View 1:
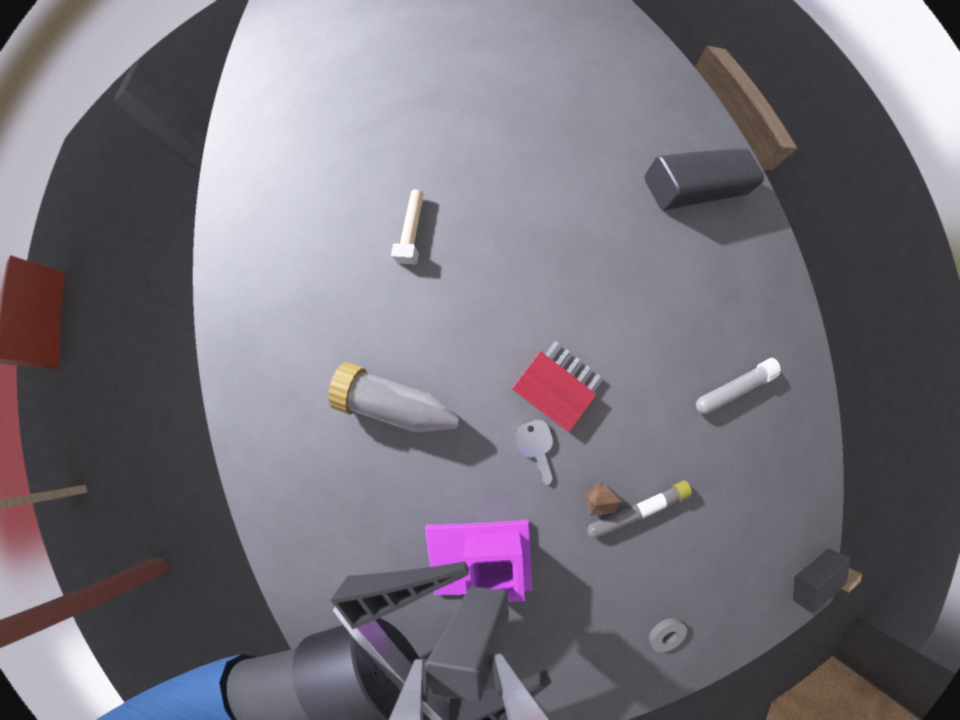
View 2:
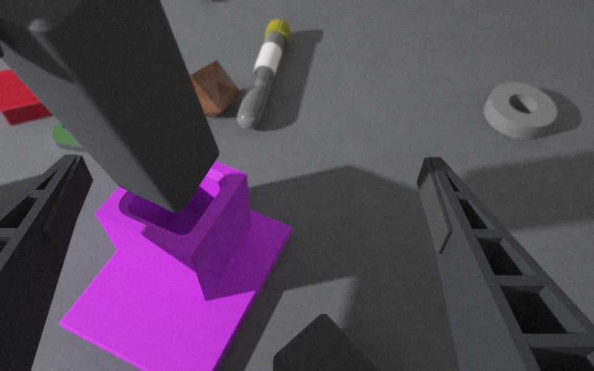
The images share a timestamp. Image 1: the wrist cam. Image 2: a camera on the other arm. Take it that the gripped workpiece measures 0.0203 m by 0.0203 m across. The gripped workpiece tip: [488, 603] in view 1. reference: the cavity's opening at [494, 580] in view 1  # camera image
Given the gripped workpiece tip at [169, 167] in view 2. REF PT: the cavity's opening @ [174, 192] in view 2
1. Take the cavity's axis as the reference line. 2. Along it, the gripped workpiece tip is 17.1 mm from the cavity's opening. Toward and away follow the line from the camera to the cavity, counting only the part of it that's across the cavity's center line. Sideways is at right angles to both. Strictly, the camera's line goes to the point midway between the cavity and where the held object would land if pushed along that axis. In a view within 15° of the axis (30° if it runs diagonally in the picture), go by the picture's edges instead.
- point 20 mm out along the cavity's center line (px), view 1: [493, 599]
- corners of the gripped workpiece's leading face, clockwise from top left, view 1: [469, 587], [506, 590], [507, 618], [471, 615]
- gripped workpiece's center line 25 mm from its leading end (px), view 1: [476, 632]
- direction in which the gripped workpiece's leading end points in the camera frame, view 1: [0.24, 0.07, 0.97]
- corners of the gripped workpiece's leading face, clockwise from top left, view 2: [160, 127], [218, 152], [179, 212], [119, 183]
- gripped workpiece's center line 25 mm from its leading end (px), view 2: [132, 109]
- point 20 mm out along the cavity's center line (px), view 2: [159, 147]
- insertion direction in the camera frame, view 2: [-0.04, 0.60, 0.80]
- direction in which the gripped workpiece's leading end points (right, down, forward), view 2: [0.04, 0.44, 0.90]
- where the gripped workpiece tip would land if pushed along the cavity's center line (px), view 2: [181, 205]
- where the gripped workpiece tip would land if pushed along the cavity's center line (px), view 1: [489, 586]

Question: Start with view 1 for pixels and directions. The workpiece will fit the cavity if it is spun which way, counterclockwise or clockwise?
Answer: counterclockwise

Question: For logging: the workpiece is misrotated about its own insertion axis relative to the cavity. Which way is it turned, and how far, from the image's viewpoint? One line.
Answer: clockwise 2 degrees

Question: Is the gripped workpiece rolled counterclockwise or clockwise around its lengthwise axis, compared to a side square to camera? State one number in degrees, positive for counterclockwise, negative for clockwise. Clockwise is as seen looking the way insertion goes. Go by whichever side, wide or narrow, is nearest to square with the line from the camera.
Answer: 19

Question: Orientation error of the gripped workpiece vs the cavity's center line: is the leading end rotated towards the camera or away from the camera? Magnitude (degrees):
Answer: 1 degree towards

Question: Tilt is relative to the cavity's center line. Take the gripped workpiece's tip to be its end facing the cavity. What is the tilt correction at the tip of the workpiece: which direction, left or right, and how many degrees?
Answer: Left, 11°

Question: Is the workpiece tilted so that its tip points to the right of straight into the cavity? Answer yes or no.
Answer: yes

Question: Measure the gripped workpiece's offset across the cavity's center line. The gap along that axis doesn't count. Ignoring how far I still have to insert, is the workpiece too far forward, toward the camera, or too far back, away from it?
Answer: It's too far back.

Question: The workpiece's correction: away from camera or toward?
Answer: Toward the camera.

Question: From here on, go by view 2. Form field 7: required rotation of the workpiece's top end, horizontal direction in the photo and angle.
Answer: Right, 8°

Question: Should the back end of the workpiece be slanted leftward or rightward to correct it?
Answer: It should be slanted rightward.
